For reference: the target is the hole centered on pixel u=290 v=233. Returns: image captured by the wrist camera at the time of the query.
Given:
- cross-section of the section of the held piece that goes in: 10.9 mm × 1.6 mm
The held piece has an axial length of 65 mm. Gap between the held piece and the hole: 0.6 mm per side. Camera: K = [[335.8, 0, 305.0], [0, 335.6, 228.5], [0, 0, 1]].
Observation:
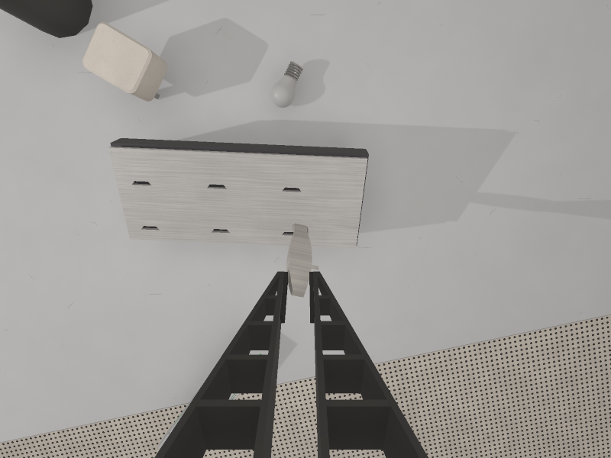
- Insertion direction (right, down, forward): [0.01, -0.47, 0.88]
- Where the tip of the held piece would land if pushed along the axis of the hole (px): [300, 220]
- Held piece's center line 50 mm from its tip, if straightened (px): [298, 267]
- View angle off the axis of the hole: 29 degrees

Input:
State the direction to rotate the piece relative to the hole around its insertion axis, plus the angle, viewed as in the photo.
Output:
counterclockwise, 13°

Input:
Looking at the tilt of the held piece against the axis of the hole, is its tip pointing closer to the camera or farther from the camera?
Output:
Closer
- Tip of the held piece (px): [300, 225]
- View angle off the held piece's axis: 34 degrees
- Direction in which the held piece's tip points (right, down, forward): [0.01, -0.56, 0.83]

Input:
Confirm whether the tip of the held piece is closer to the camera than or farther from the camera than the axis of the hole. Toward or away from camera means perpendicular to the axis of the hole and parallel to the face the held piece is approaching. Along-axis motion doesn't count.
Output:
Closer
